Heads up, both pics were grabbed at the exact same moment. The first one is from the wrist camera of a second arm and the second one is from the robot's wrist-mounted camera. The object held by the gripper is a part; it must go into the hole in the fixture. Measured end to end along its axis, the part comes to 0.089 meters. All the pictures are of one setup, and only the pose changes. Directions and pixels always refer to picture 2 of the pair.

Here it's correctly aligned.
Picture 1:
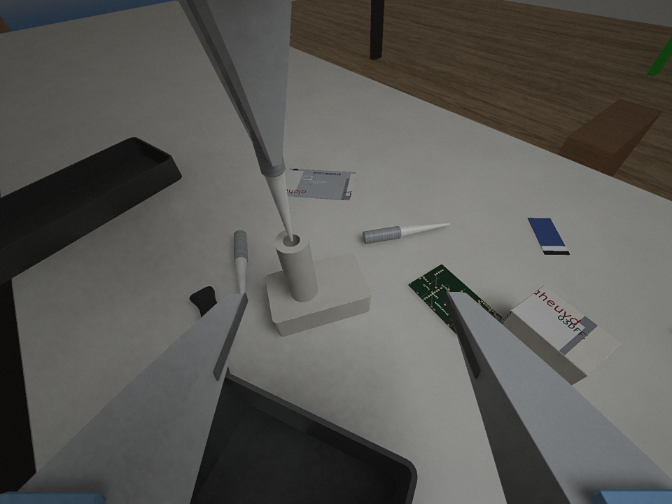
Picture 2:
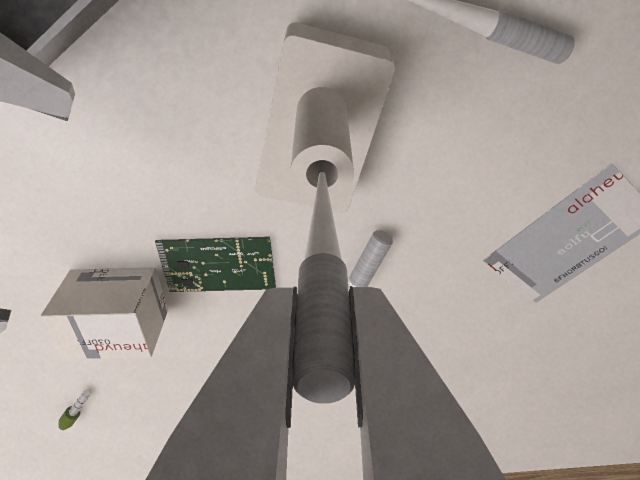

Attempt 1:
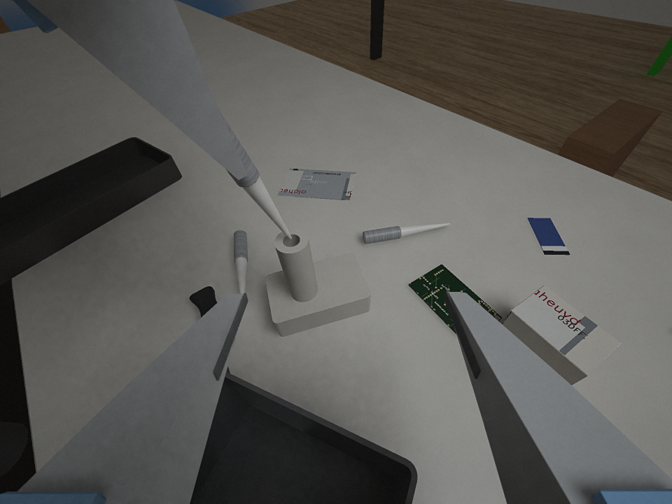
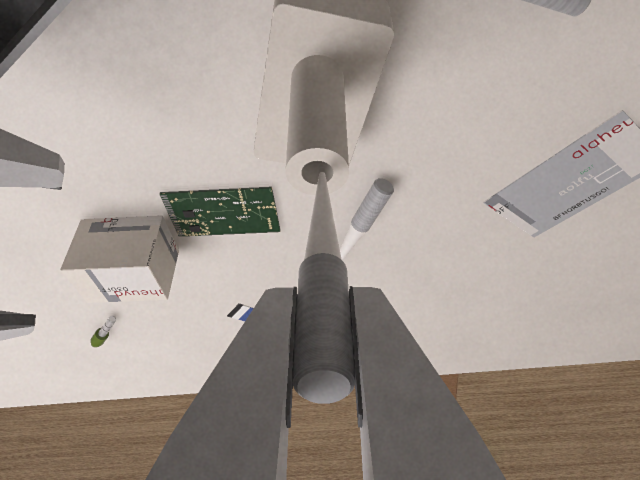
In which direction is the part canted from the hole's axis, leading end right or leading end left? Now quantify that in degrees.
0°
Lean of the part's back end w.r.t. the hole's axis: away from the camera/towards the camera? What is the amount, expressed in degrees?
15° towards
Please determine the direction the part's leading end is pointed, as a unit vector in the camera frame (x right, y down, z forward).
[0.00, -0.59, 0.81]

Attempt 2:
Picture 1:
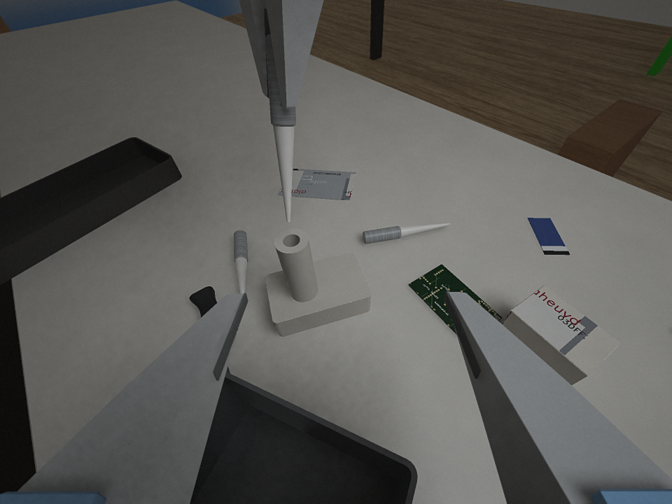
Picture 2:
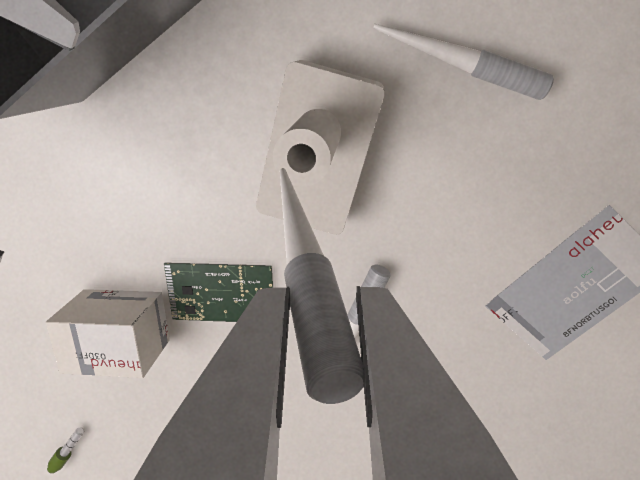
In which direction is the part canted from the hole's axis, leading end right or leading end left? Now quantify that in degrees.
17° left
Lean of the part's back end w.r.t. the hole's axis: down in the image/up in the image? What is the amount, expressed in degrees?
16° down
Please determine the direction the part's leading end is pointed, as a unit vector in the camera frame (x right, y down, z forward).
[-0.18, -0.61, 0.77]

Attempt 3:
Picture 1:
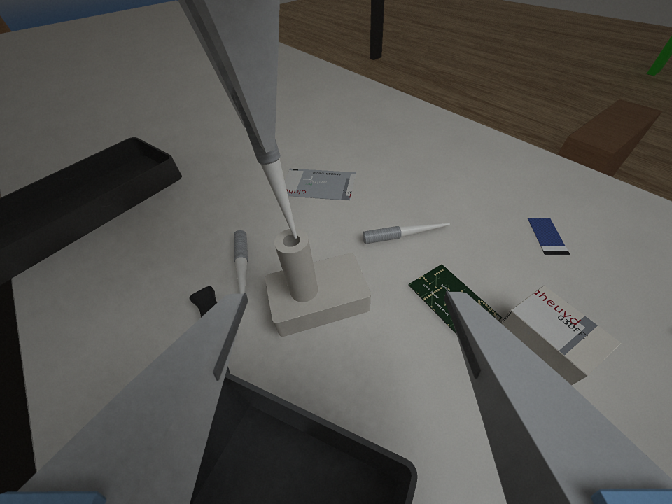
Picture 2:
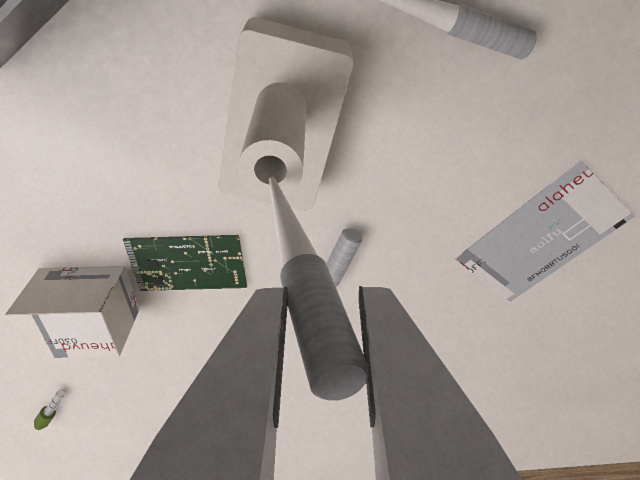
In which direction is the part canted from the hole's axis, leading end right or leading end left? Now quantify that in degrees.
13° left
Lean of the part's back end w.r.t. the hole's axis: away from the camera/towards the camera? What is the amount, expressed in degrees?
4° towards
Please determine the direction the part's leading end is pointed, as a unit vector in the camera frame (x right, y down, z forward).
[-0.24, -0.56, 0.79]
